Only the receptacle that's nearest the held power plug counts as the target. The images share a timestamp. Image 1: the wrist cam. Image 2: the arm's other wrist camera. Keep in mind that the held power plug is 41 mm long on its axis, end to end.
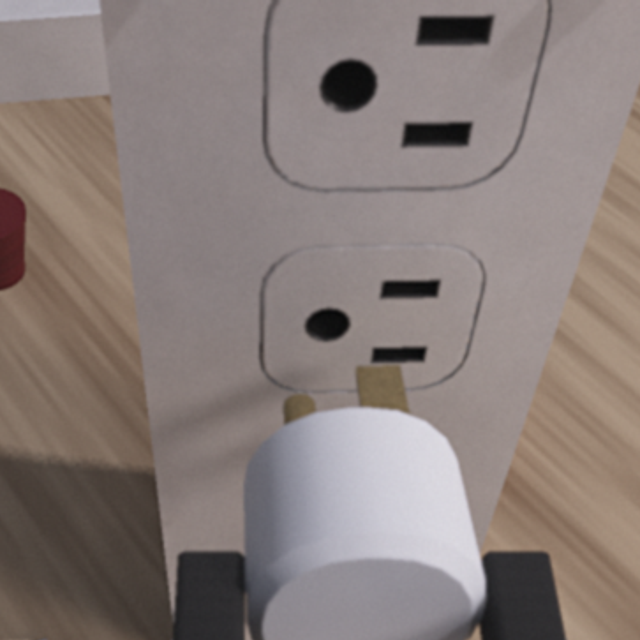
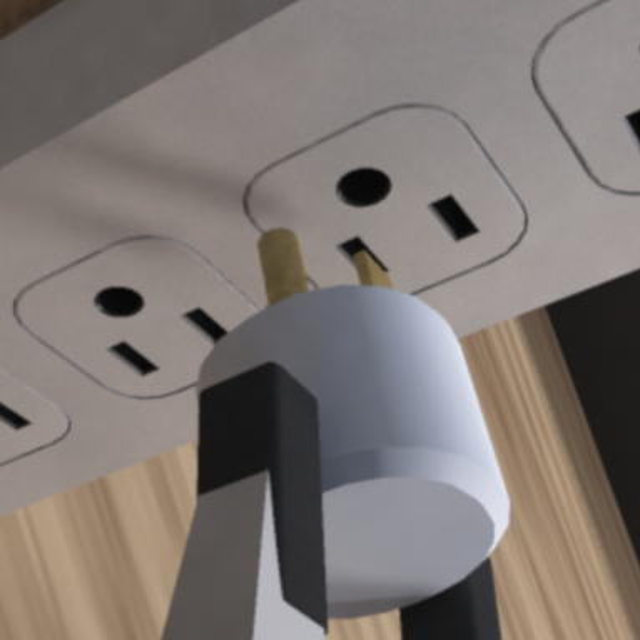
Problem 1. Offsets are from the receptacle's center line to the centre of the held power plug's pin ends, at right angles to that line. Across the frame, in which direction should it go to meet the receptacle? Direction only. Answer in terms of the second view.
right
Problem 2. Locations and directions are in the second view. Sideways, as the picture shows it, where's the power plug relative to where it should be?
Too far left
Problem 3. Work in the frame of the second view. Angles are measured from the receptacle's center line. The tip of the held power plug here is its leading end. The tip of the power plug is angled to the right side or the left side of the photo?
It is angled to the left side.
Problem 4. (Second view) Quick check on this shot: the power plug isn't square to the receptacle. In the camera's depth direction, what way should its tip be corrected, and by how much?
Toward the camera, 4°
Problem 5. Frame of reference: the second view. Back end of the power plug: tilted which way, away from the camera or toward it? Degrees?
Toward the camera, 4°
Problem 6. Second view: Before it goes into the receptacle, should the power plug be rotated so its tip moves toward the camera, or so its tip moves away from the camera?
It should be rotated so its tip moves toward the camera.
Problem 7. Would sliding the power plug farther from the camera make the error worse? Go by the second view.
Yes
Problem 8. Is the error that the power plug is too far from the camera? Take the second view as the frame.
Yes
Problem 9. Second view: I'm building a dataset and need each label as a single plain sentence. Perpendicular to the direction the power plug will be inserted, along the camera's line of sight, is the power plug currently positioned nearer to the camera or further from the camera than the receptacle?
It is positioned further from the camera.
